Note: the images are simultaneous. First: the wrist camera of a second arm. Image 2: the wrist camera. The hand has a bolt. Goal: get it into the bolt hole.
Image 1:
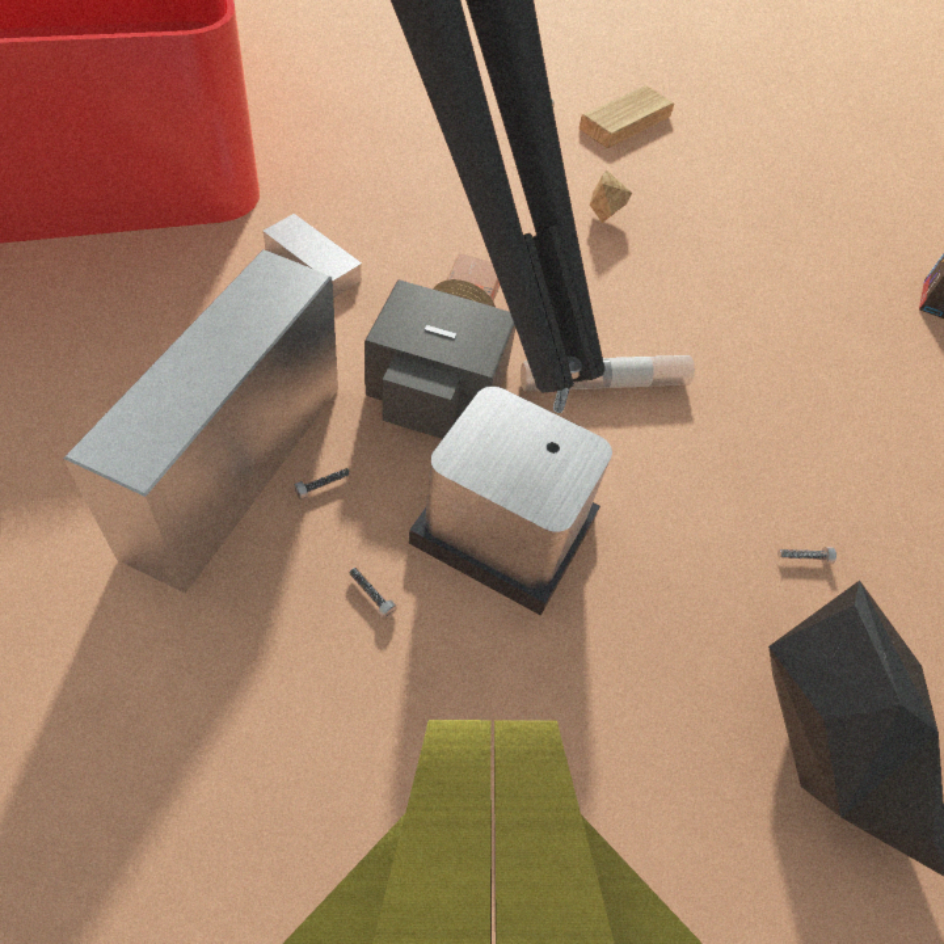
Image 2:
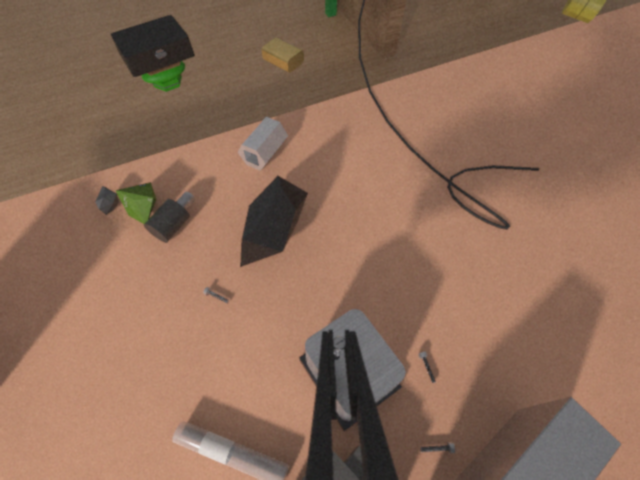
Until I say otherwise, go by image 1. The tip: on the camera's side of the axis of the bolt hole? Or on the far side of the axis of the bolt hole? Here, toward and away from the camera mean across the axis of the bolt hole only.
Far side

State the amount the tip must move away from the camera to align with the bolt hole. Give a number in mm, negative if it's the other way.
-1.5

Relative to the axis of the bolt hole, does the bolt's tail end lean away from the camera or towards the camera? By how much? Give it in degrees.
0.0 deg
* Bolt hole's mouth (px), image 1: [552, 447]
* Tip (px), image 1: [558, 408]
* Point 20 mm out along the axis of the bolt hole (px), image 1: [566, 402]
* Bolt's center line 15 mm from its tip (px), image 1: [569, 372]
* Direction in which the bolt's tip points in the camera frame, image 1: [-0.10, 0.57, 0.82]
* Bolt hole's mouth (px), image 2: [335, 356]
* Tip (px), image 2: [337, 353]
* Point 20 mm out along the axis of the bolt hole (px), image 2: [337, 345]
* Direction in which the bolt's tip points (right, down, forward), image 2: [0.00, 0.51, 0.86]
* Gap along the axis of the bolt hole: 15.1 mm
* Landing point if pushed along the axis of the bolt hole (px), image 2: [336, 360]
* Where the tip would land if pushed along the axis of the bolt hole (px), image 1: [548, 442]

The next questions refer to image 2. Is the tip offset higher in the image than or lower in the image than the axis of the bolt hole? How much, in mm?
Lower, 2.2 mm
